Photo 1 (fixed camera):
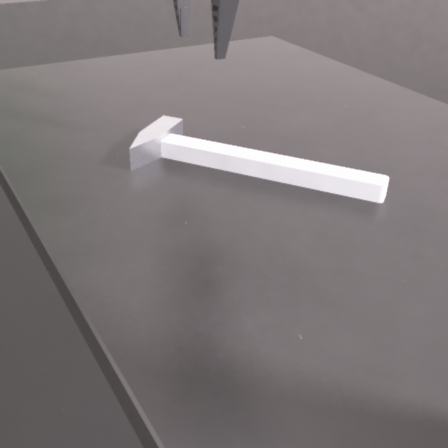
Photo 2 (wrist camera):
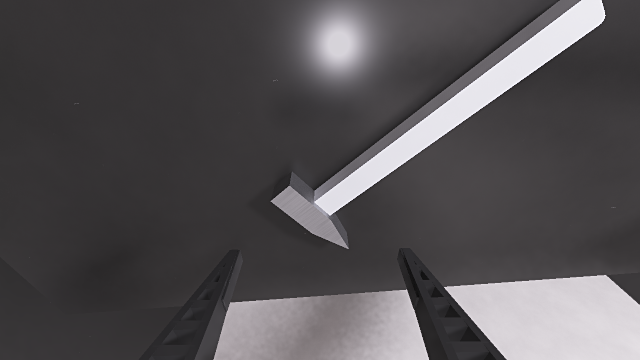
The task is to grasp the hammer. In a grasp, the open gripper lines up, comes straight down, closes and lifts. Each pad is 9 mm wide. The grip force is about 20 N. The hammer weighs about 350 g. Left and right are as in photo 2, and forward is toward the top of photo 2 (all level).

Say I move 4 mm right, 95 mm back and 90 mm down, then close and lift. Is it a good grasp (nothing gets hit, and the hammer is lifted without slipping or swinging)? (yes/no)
no

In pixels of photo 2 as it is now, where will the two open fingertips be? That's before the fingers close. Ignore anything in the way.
[282, 250] and [363, 249]

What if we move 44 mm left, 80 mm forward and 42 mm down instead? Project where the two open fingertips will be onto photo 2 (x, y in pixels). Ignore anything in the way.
[147, 78] and [313, 77]

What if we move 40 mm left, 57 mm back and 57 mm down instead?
[222, 248] and [320, 247]
